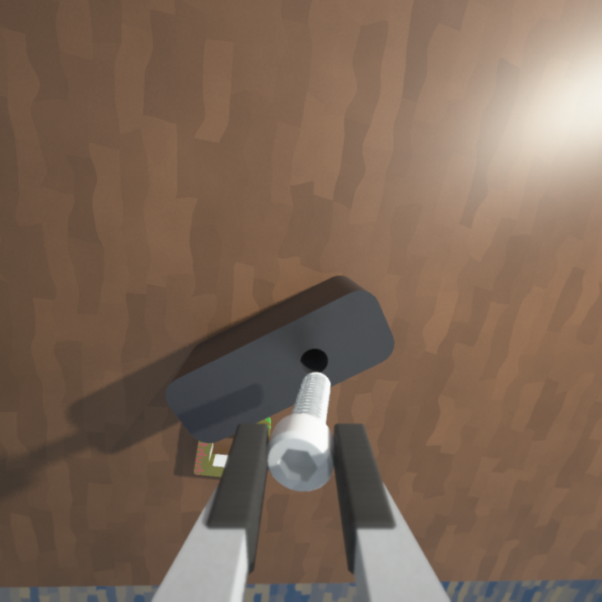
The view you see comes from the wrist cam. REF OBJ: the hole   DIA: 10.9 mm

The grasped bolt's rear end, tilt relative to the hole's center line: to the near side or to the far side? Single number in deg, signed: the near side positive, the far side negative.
7
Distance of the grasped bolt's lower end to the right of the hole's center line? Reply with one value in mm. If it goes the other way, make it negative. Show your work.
Leading end at [316, 384], hole at [314, 361]
Gap along the axis ≈ 11.8 mm
Pushed straight in, it lands at [312, 367]
Its miss has a component of 3.8 px left
Scale that way ≈ 2.59 px/mm
Offset = 3.8 / 2.59 = 1.5 mm
Final answer: -1.5
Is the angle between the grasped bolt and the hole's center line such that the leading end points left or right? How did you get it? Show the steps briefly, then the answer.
Leading end at [316, 384]
30 mm back along its center line: [301, 447]
If it were straight, that would be at [334, 454]
The difference has a component of 29.5 px left
At about 4.18 px/mm, that's 29.5 / 4.18 = 7.1 mm
Its rear end leans asin(7.1 / 30) = 14° that way, so its leading end points right
Final answer: right
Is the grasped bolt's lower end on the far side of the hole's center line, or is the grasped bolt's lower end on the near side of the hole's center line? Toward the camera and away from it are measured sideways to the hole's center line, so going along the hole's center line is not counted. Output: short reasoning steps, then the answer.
Leading end at [316, 384], hole at [314, 361]
Gap along the axis ≈ 11.8 mm
Pushed straight in, it lands at [312, 367]
Its miss has a component of 5.5 px to the far side
Scale that way ≈ 2.32 px/mm
Offset = 5.5 / 2.32 = 2.4 mm
Final answer: far side
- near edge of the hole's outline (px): [310, 349]
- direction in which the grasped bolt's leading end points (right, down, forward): [0.17, -0.20, 0.96]
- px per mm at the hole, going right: 2.6
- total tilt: 15°
